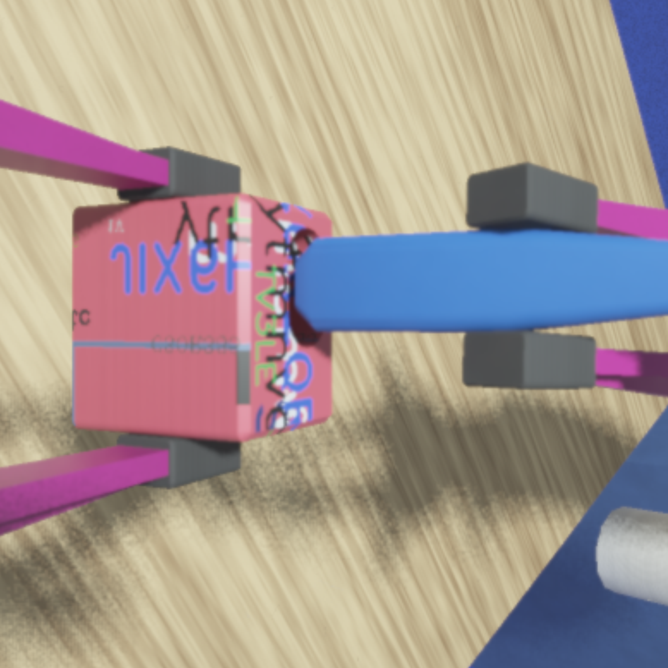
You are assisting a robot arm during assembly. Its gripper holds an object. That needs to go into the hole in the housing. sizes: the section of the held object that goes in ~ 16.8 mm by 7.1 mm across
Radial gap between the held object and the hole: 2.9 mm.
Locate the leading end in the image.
(301, 285)

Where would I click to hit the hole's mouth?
(307, 287)

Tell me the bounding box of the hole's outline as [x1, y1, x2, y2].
[287, 227, 325, 348]

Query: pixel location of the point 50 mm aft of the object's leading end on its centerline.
(575, 279)

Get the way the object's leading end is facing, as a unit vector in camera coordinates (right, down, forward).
[-0.92, 0.00, 0.39]

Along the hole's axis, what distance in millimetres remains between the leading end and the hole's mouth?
1.5 mm

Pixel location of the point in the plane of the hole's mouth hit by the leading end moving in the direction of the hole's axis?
(294, 285)

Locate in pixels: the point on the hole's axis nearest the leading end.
(314, 287)

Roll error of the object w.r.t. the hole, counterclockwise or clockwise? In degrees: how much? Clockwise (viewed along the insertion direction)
0.0 deg

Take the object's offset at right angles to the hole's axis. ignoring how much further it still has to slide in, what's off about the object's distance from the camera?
it's too close

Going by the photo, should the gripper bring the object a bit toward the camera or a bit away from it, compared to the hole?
A bit away from the camera, 4.3 mm.

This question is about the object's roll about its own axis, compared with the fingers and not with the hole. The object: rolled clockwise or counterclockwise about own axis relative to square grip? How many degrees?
counterclockwise, 4.0 deg
